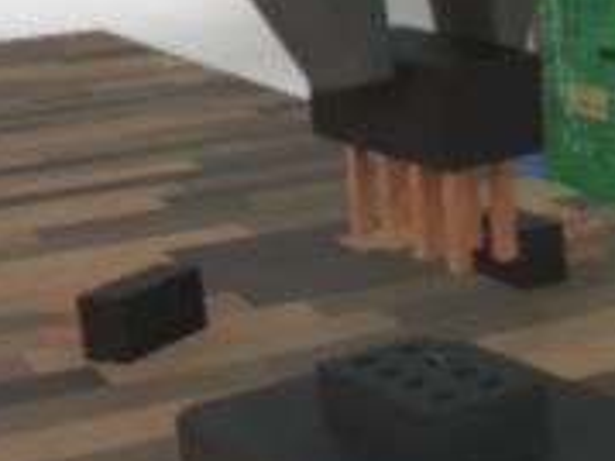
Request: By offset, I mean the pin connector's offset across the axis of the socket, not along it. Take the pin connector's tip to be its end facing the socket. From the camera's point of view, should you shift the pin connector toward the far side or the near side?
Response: The far side

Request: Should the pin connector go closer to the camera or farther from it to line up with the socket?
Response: Farther

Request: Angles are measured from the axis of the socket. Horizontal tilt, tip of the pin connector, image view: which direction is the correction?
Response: Right

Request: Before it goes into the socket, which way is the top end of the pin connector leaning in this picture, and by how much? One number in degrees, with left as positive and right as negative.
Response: -2°

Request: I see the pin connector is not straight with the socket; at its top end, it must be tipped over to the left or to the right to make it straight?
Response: It must be tipped to the left.

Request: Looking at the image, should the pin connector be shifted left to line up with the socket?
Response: Yes

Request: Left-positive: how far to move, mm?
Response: 3 mm

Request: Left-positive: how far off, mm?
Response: -3 mm

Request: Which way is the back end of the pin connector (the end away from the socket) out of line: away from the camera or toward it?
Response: Toward it

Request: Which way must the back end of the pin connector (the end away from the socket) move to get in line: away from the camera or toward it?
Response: Away from the camera
